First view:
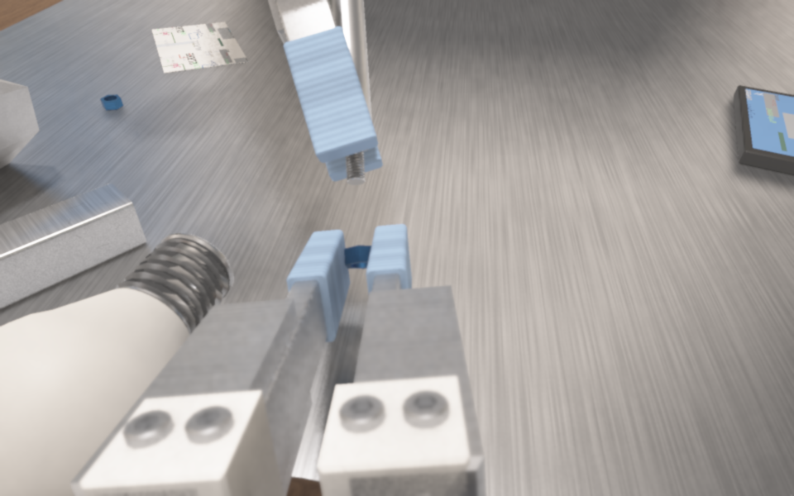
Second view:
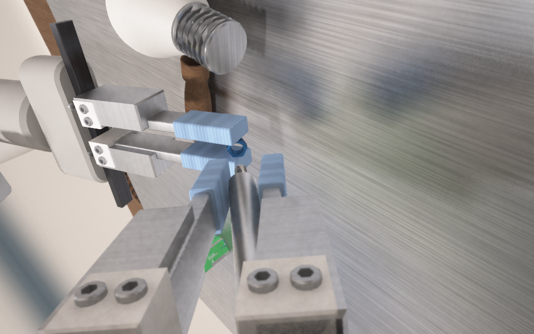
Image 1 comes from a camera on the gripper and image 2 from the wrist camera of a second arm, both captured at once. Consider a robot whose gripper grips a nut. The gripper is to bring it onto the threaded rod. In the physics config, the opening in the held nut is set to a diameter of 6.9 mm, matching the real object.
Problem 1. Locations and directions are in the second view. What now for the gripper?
It's lined up and straight, so push it straight on.
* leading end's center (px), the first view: (361, 249)
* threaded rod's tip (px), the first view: (356, 182)
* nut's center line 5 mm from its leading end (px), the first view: (361, 265)
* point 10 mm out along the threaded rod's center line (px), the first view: (357, 212)
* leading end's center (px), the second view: (237, 149)
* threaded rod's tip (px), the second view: (240, 169)
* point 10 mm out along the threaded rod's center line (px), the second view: (239, 159)
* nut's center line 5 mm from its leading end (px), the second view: (236, 144)
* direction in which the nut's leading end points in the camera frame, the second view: [0.13, 0.50, -0.86]
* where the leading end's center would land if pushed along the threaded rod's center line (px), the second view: (240, 170)
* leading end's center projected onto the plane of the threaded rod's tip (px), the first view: (356, 181)
